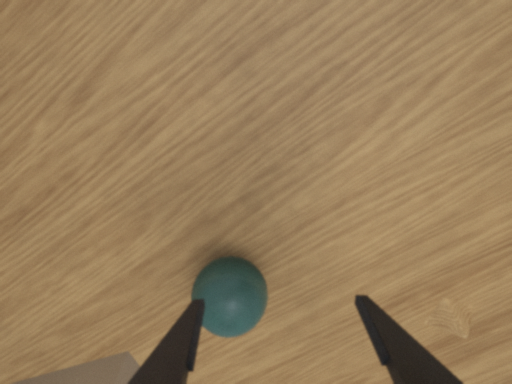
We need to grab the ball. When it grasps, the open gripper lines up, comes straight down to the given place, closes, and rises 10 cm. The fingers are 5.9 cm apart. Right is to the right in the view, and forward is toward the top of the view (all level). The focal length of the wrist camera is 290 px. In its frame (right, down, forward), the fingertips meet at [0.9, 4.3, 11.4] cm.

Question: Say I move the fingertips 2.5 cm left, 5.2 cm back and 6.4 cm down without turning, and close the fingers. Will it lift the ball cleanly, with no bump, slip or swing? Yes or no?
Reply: Yes

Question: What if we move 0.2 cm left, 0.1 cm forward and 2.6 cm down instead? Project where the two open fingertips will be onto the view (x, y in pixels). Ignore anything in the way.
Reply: [208, 259] and [332, 256]

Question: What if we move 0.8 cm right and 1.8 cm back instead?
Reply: [226, 335] and [366, 331]
